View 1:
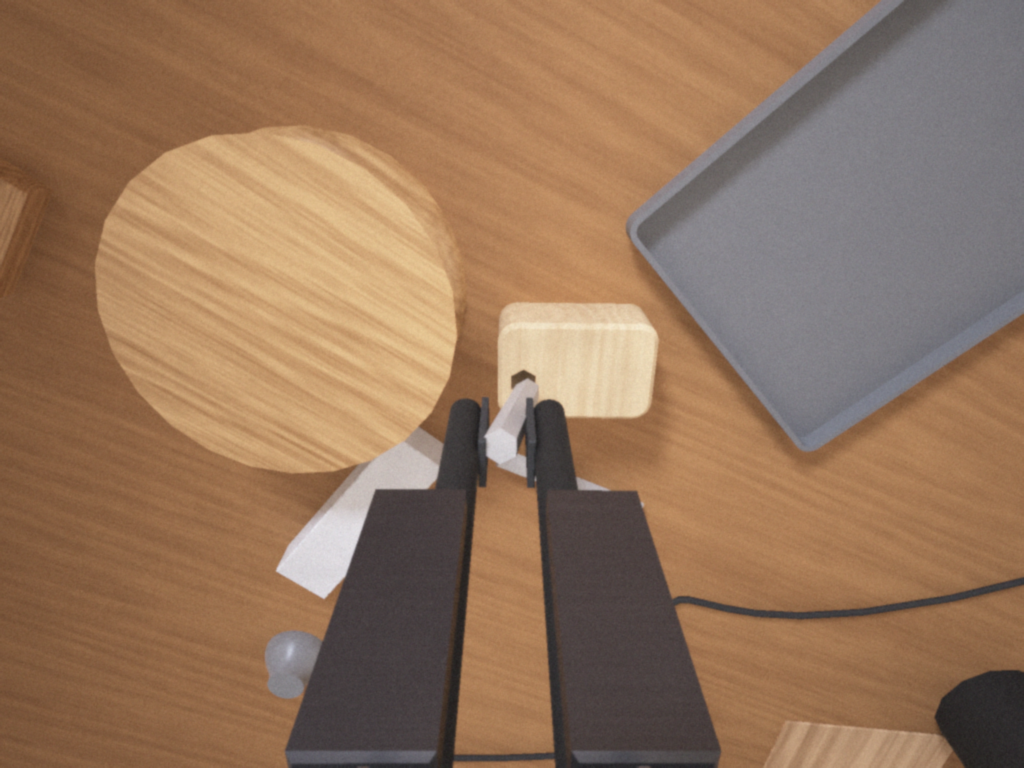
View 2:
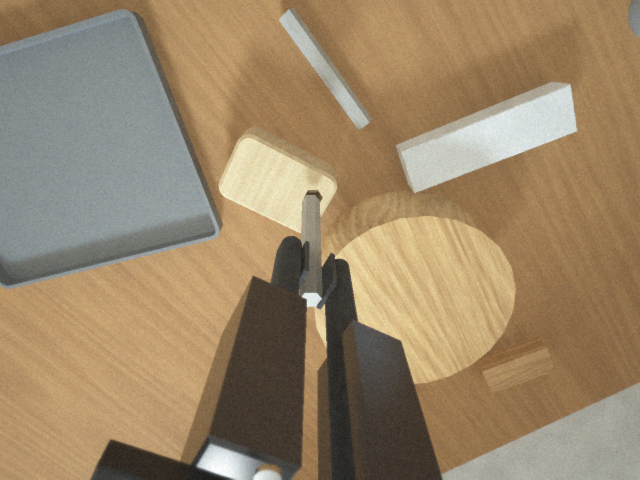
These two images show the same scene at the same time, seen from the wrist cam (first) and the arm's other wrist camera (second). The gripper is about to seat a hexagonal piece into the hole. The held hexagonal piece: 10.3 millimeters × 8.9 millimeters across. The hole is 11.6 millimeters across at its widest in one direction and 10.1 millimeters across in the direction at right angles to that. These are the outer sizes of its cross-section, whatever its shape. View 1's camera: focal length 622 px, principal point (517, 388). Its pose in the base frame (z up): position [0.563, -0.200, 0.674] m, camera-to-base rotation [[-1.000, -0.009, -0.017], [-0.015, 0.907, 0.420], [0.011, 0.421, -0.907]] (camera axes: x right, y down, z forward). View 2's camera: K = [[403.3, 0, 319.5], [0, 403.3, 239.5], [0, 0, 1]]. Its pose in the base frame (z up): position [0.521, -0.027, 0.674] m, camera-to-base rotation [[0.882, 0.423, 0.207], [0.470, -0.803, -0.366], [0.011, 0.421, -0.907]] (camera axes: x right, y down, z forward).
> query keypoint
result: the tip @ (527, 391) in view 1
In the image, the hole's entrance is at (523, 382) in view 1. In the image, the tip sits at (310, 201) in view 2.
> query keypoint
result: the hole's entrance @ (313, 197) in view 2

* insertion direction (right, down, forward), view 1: [-0.01, -0.42, 0.91]
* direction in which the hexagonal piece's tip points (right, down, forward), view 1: [0.12, -0.20, 0.97]
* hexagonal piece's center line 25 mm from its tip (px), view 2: (310, 228)
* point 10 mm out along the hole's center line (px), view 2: (313, 203)
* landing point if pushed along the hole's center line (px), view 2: (311, 196)
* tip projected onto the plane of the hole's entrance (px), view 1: (527, 382)

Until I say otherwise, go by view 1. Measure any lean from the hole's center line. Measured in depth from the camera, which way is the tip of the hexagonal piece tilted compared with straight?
Away from the camera

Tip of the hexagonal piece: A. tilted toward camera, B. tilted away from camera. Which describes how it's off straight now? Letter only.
B

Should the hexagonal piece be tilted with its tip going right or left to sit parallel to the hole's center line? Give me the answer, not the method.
left

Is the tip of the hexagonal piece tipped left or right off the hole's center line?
right

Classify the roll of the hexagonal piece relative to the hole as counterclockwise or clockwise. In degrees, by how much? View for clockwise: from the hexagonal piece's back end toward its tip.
0.0 degrees

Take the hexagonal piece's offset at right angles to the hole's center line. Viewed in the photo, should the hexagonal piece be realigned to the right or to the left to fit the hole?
Left
